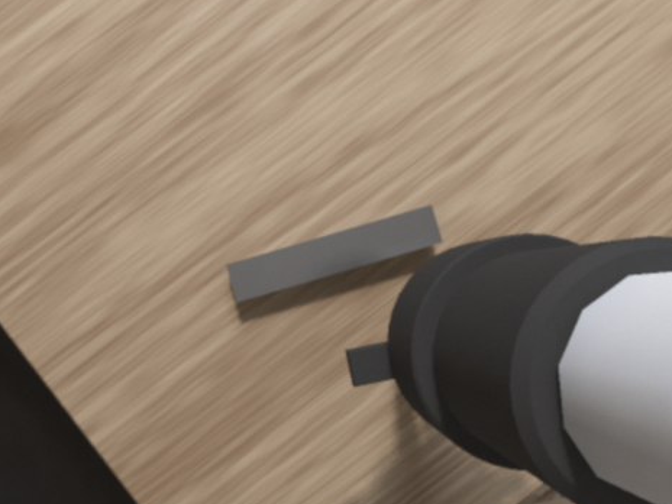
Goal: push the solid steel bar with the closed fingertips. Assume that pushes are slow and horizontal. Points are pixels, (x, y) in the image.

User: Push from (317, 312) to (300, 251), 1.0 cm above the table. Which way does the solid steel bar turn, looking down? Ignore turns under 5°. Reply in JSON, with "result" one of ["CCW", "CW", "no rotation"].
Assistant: {"result": "CW"}
